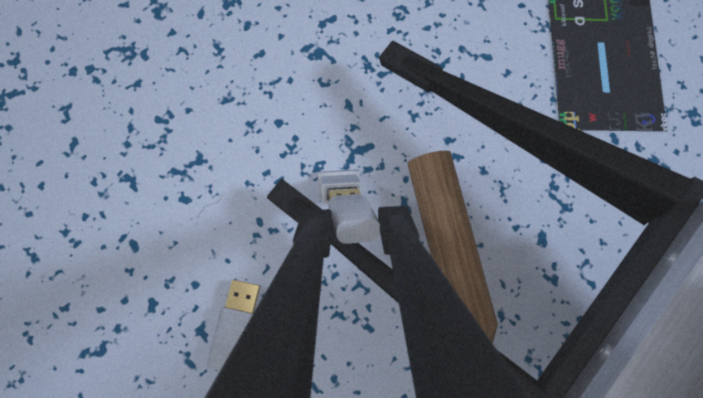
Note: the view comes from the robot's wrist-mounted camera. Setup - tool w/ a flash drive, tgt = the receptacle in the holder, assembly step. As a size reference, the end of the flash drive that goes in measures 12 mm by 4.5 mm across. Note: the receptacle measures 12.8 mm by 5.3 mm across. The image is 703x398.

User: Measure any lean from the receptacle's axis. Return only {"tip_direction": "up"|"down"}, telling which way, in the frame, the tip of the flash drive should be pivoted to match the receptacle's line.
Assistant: {"tip_direction": "down"}
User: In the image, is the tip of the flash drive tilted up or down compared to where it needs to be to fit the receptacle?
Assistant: up
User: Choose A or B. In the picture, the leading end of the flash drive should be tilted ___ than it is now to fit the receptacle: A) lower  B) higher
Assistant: A
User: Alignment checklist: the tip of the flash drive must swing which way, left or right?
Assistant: right
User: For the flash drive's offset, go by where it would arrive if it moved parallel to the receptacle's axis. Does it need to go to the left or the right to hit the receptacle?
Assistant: left
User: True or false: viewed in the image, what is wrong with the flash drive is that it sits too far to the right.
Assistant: True
